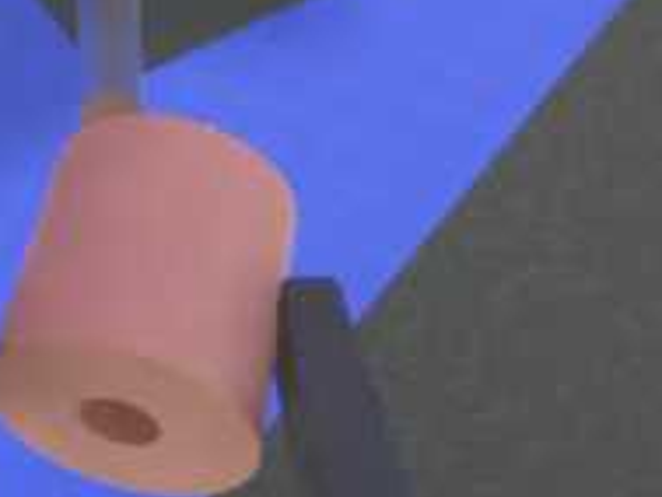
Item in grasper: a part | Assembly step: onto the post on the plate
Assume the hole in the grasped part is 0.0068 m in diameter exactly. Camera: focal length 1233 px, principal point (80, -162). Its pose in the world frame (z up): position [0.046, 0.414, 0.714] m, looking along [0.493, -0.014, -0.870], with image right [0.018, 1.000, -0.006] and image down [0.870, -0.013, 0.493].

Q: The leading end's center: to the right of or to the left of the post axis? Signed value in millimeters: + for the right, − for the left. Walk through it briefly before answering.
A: Leading end at (175, 192), post at (111, 116)
Gap along the axis ≈ 5.8 mm
Pushed straight on, it lands at (171, 147)
Its miss has a component of 58.1 px to the right
Scale that way ≈ 10.6 px/mm
Offset = 58.1 / 10.6 = 5.5 mm
So: +5.5
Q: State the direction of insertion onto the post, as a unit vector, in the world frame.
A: [0.00, 0.00, -1.00]
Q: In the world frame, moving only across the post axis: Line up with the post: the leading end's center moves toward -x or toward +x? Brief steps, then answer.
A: Move to the right ≈ -5.5 mm, along [-0.05, 1.00, 0.00]
Move further from the camera ≈ -4.3 mm, along [1.00, 0.05, 0.00]
x: -5.5 × -0.05 + -4.3 × 1.0 = -4.0 mm
So: -x
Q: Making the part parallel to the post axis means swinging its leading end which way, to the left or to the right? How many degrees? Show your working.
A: Leading end at (175, 192)
20 mm back along its center line: (124, 400)
If it were straight, that would be at (191, 385)
The difference has a component of 67.9 px to the left
At about 12.84 px/mm, that's 67.9 / 12.84 = 5.3 mm
Its back end leans asin(5.3 / 20) = 15° that way, so its leading end points to the right
So: 15° left
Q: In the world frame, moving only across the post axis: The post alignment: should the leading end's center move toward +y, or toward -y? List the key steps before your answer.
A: Move to the right ≈ -5.5 mm, along [-0.05, 1.00, 0.00]
Move further from the camera ≈ -4.3 mm, along [1.00, 0.05, 0.00]
y: -5.5 × 1.0 + -4.3 × 0.05 = -5.7 mm
So: -y
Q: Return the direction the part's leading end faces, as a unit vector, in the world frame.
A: [-0.15, 0.26, -0.95]
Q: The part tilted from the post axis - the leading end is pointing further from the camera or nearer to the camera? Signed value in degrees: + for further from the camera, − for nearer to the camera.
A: -8
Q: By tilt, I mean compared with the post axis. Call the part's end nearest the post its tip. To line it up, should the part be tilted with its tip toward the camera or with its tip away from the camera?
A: Tilt it 8° with its tip away from the camera.
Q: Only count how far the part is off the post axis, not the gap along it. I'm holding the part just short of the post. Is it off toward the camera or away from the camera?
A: It's off away from the camera.
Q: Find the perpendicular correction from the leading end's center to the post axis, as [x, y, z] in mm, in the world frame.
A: [-4.0, -5.7, 0.0]
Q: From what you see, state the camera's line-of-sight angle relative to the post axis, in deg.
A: 42
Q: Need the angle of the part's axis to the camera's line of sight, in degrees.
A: 55
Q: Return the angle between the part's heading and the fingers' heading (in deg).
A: 19
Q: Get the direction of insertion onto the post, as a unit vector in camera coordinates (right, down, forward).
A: [0.01, -0.49, 0.87]
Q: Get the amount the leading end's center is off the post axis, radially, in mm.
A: 7.0
